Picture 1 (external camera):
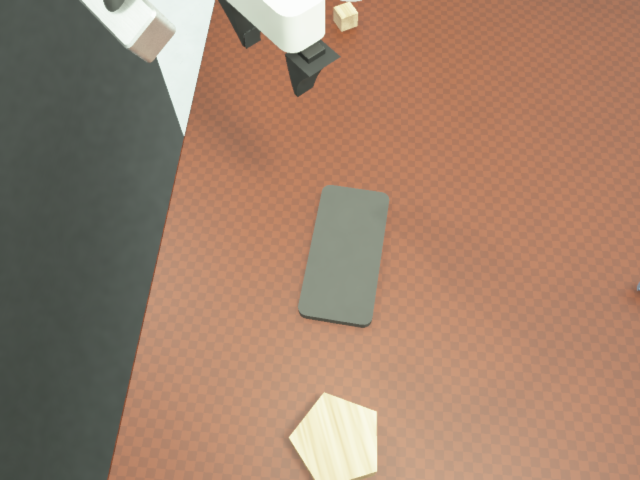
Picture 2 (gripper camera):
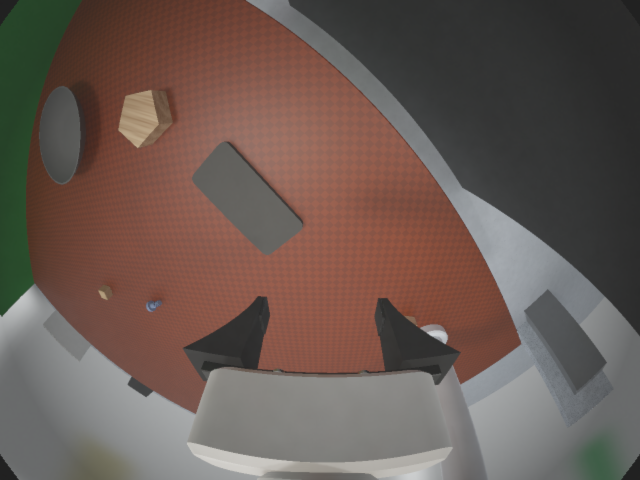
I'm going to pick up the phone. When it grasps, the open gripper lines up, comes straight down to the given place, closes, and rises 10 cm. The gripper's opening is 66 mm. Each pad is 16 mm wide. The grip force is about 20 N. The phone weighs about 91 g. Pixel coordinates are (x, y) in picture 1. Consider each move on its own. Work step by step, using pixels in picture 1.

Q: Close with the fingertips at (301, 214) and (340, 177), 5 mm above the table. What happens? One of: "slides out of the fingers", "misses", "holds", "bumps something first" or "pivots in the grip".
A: Way in: clear.
The fingers overlap it by 4 mm from their tips.
They meet a corner or a slope.
That's too steep for friction to hold.
Answer: slides out of the fingers

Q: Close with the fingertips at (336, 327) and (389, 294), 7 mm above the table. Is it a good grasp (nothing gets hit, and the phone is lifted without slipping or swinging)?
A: Way in: clear.
The fingers overlap it by 3 mm from their tips.
They meet a corner or a slope.
That's too steep for friction to hold.
Answer: No.
